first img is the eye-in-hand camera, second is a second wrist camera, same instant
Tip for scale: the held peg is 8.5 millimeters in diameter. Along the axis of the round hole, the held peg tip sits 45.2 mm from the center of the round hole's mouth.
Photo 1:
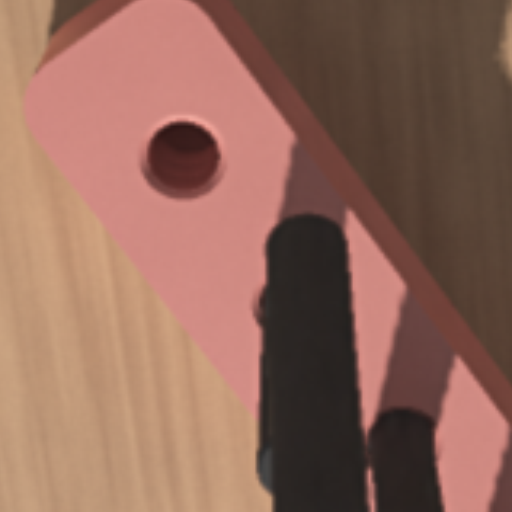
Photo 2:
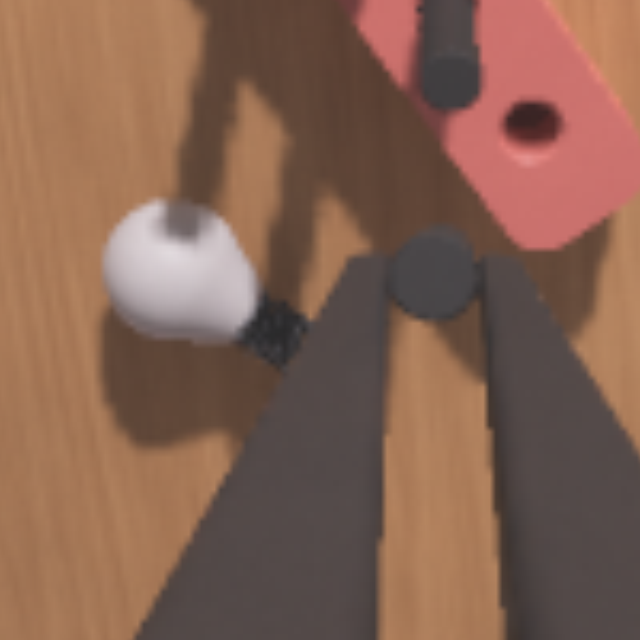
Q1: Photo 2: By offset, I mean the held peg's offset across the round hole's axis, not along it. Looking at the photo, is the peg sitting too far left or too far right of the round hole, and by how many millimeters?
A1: Too far left, 15.3 mm
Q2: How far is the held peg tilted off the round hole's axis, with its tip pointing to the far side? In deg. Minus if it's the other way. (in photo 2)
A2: +18
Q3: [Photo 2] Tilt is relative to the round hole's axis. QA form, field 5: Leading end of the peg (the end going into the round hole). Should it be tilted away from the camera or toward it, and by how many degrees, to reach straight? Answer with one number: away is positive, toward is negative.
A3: -18°
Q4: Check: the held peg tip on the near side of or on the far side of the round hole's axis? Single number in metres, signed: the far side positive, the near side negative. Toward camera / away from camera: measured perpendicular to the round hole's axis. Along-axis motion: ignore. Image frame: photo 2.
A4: +0.0026
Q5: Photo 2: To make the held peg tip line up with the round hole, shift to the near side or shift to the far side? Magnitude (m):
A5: Near side, 0.0026 m
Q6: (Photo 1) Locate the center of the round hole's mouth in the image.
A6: (183, 157)
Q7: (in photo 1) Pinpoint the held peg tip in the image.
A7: (306, 244)
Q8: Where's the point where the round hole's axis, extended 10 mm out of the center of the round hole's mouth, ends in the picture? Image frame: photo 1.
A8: (178, 182)
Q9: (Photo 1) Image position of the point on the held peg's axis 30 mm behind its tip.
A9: (317, 452)
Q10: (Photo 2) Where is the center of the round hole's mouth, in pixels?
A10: (531, 130)
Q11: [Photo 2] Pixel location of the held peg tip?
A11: (441, 255)
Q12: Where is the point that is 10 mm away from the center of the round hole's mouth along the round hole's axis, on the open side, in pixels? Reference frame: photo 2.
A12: (535, 148)
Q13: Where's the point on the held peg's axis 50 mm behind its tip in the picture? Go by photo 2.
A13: (435, 271)
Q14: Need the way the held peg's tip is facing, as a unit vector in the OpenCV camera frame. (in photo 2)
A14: [0.05, 0.17, 0.98]
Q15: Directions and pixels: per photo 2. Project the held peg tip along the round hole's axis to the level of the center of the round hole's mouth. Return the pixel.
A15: (439, 159)
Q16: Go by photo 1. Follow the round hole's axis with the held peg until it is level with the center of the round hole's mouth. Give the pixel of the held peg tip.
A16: (302, 120)
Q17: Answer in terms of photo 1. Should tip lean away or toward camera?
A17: away
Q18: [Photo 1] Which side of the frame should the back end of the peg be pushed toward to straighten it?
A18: Left
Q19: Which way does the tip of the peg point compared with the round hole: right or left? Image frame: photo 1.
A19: Left
